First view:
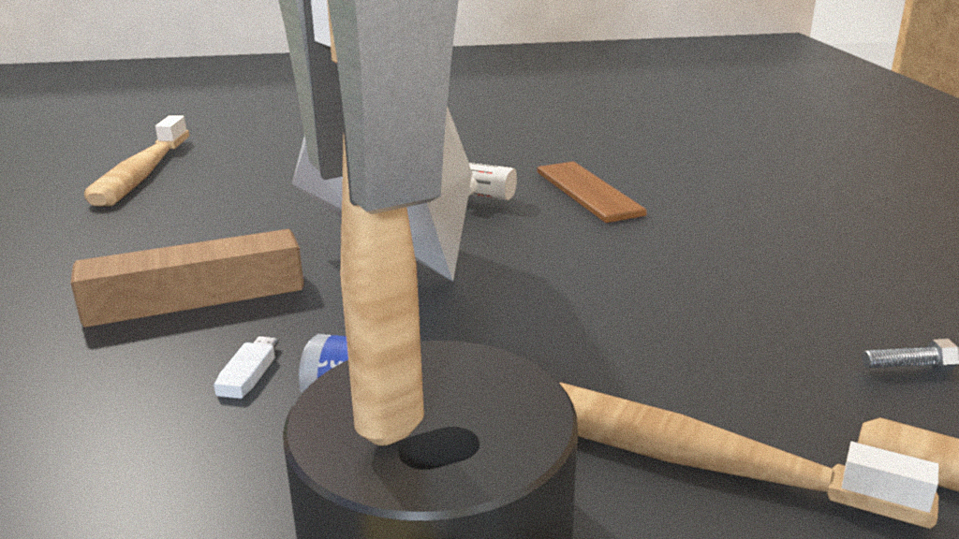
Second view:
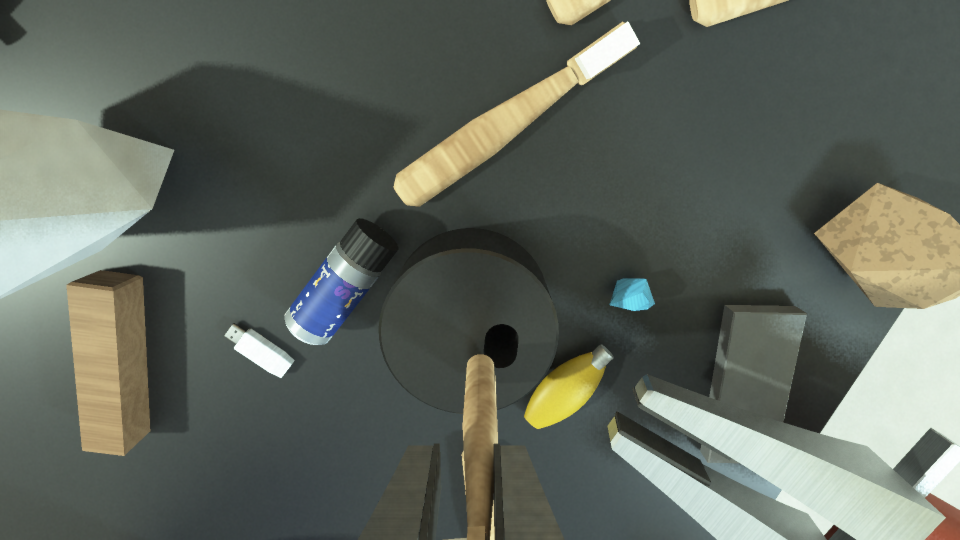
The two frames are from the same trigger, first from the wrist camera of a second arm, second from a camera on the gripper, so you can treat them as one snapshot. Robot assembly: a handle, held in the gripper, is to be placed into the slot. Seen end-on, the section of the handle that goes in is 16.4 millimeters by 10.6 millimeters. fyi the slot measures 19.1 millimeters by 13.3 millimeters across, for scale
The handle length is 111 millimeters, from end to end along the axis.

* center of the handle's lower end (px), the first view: (390, 433)
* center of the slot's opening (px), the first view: (439, 447)
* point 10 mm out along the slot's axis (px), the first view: (437, 411)
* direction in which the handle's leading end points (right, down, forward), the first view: [0.01, 0.90, 0.44]
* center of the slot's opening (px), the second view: (500, 346)
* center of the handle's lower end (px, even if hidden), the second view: (481, 368)
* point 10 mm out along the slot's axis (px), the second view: (501, 358)
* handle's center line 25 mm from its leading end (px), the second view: (480, 402)
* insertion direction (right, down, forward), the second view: [0.00, -0.29, 0.96]
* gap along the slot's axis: 0.20 cm
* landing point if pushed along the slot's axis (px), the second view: (481, 366)
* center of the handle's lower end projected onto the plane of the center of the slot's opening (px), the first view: (391, 440)
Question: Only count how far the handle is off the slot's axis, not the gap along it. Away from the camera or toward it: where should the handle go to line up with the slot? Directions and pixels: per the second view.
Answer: Toward it
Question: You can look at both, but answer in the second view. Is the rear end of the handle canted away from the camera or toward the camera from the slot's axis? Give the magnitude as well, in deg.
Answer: 0.0°
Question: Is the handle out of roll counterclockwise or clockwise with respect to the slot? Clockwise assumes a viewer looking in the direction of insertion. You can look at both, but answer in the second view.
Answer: counterclockwise
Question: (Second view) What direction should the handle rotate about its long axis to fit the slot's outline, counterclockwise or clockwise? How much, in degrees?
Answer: 11.4° clockwise
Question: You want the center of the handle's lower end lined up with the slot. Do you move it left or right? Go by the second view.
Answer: right
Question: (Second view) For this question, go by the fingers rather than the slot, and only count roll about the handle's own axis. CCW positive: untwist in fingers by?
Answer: -5.9°
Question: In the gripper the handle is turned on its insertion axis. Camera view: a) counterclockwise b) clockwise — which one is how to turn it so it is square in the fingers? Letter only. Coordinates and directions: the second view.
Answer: b
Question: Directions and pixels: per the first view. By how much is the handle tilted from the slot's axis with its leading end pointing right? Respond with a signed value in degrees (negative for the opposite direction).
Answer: 0.0
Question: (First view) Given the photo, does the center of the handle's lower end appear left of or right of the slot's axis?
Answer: left
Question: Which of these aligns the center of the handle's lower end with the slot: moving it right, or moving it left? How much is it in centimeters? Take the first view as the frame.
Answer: 1.09 cm right
